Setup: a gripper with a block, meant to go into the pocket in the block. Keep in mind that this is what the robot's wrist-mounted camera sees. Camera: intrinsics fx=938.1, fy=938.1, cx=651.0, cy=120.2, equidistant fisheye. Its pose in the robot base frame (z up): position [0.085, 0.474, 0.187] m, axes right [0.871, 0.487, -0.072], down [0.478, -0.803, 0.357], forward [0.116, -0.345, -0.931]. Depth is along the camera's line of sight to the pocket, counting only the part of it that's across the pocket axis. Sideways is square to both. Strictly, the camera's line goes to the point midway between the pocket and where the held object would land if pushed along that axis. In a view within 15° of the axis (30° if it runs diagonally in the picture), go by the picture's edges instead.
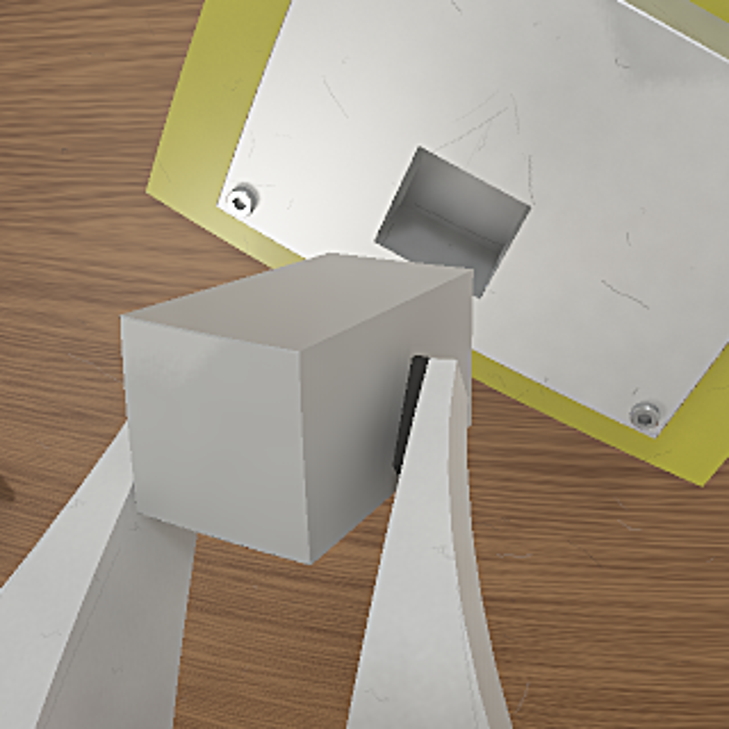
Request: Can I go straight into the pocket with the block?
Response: Not yet. Tilt the block's back end 15 deg to the right and 14 deg further from the camera, pivoting on its tip. Roll it 29 deg clockwise, as seen from its back end. Move the block 2 mm to the left and 8 mm further from the camera. Then push it straight in.
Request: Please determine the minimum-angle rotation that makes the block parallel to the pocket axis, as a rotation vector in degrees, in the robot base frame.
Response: [14, 15, 0]
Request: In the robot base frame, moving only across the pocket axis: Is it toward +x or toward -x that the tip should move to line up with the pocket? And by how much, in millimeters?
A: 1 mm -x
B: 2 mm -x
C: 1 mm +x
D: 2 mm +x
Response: B
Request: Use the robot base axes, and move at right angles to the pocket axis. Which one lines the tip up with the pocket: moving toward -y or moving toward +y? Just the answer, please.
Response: -y
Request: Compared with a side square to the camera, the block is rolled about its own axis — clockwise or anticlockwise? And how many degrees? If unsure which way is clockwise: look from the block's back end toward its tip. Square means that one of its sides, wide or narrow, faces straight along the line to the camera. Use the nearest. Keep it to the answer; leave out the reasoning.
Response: clockwise, 33 deg
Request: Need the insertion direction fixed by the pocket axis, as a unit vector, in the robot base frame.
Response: [0.00, 0.00, -1.00]
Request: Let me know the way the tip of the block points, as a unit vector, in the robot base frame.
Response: [0.26, -0.24, -0.94]
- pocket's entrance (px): (449, 225)
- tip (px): (399, 337)
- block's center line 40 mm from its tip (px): (249, 418)
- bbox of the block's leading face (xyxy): [330, 252, 474, 423]
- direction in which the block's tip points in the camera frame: [0.18, -0.02, 0.98]
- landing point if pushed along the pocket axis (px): (474, 199)
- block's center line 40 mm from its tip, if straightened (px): (301, 524)
